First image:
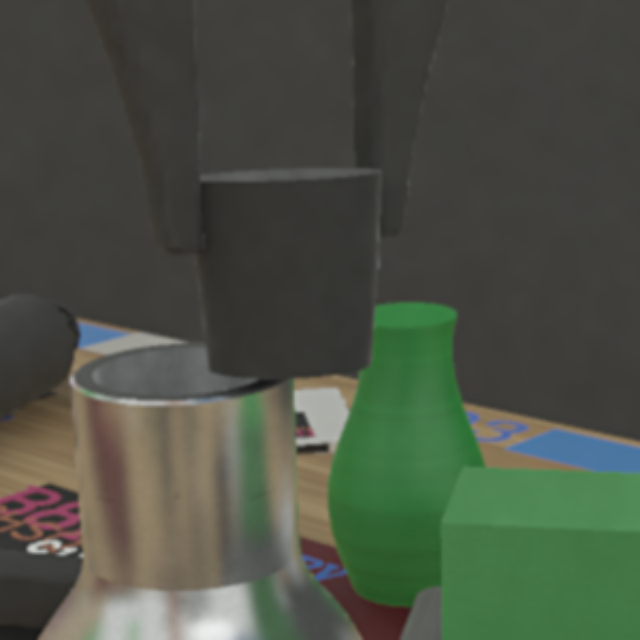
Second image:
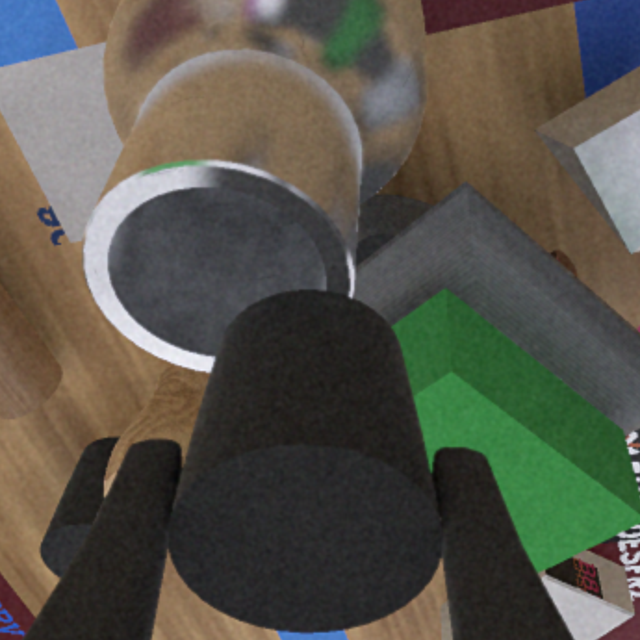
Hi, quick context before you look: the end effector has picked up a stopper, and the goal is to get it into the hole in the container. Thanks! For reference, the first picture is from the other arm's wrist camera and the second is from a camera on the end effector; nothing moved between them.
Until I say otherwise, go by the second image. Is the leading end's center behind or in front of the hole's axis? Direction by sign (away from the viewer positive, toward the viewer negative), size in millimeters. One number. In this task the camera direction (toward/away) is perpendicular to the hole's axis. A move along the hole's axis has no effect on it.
9.2

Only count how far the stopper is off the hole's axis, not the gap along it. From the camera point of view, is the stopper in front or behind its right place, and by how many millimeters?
Behind, 9.2 mm

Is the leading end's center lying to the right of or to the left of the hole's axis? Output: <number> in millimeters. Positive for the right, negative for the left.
11.7

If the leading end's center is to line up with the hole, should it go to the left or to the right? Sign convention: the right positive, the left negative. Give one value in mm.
-11.7

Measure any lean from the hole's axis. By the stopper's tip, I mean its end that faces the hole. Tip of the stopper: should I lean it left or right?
Right.

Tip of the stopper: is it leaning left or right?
Left.

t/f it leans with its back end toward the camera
true

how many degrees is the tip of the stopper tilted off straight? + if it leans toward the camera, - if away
-5.8°
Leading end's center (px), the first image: (289,365)
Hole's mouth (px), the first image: (181,370)
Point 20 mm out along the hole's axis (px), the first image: (173,220)
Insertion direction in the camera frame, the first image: [0.06, 0.95, 0.31]
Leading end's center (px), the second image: (309,366)
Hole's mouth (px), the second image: (216,278)
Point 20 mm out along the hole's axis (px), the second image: (179,423)
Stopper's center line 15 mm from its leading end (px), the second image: (307,466)
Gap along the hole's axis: 1.3 mm
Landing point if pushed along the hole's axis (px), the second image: (310,357)
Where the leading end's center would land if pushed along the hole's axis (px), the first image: (289,375)

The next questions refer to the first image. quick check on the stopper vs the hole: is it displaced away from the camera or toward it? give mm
toward the camera, 5.0 mm
